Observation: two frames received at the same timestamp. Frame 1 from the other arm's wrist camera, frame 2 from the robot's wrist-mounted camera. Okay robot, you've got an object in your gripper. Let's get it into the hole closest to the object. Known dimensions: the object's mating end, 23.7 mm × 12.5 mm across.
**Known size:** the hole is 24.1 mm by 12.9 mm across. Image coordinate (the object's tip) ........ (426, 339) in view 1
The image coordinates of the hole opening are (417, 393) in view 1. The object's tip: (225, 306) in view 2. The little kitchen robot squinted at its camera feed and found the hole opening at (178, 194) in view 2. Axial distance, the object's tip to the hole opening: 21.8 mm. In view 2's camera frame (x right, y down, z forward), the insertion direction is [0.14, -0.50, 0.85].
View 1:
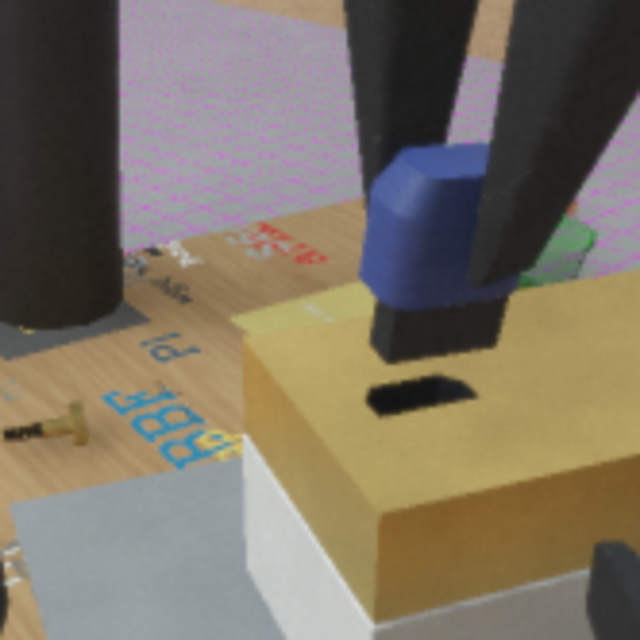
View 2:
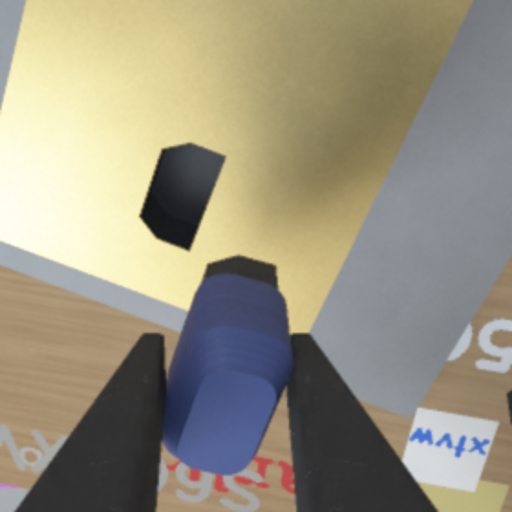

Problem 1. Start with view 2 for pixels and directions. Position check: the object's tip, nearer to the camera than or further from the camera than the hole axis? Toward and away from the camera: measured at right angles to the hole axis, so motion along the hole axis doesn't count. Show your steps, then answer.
View 2: tip at (225, 306), hole at (178, 194)
View 1: tip at (426, 339), hole at (417, 393)
Let g be the gap along the axis, d the offset away from view 2's camera, and s the offset to the right in view 2
s ≈ 16.3 mm
In view 2 it looks 16.1 mm out along the axis: 0.46 g + 0.88 d - 0.08 s = 16.1
In view 1 it looks 10.3 mm out along the axis: 0.88 g - 0.24 d - 0.42 s = 10.3
Solving: g = 21.8 mm, d = 8.4 mm
Answer: Further

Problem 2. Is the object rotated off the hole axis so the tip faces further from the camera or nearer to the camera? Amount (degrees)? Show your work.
Tip at (225, 306)
30 mm back along its center line: (225, 402)
If it were straight, that would be at (200, 402)
The difference has a component of 6.5 px nearer to the camera
At about 4.76 px/mm, that's 6.5 / 4.76 = 1.4 mm
Its back end leans asin(1.4 / 30) = 3° that way, so its tip points further from the camera
Answer: 3° further

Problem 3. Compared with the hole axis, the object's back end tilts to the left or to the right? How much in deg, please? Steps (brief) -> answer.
Tip at (225, 306)
30 mm back along its center line: (225, 402)
If it were straight, that would be at (200, 402)
The difference has a component of 24.3 px to the right
At about 6.04 px/mm, that's 24.3 / 6.04 = 4.0 mm
Its back end leans asin(4.0 / 30) = 8° that way, so its tip points to the left
Answer: 8° right

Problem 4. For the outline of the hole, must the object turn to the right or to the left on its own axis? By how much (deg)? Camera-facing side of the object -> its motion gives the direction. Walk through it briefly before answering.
Across its tip, its midline runs from (194, 298) to (256, 314)
Matched to the hole, that would run from (195, 297) to (256, 315)
So it's rolled about 2° to the left
Answer: 2° right
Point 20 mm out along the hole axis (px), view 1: (423, 307)
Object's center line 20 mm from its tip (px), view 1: (445, 243)
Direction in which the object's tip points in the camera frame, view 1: [-0.10, 0.77, 0.64]
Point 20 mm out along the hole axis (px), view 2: (159, 238)
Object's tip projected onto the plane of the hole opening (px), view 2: (240, 253)
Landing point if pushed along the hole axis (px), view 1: (419, 438)
